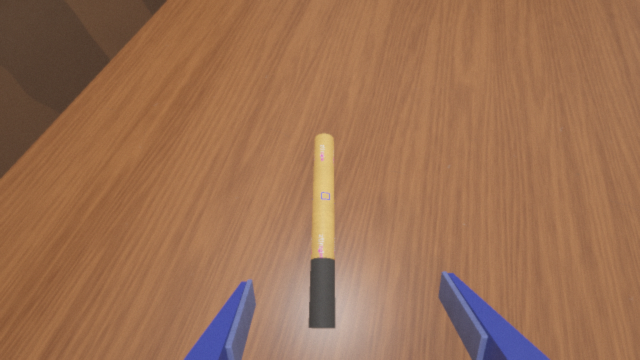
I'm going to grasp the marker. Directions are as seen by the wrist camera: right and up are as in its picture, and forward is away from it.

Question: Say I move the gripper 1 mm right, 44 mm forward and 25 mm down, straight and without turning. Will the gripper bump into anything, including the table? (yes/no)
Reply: yes

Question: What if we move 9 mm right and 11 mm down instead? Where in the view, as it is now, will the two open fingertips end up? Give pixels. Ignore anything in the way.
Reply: (273, 313) and (458, 306)

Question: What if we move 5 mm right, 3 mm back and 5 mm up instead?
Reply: (262, 284) and (452, 276)

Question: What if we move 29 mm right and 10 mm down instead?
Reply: (313, 311) and (498, 304)

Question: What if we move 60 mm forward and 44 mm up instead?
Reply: (274, 195) and (403, 190)

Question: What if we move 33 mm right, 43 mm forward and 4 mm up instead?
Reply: (320, 259) and (462, 253)

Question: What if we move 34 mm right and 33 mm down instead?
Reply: (323, 359) and (509, 352)
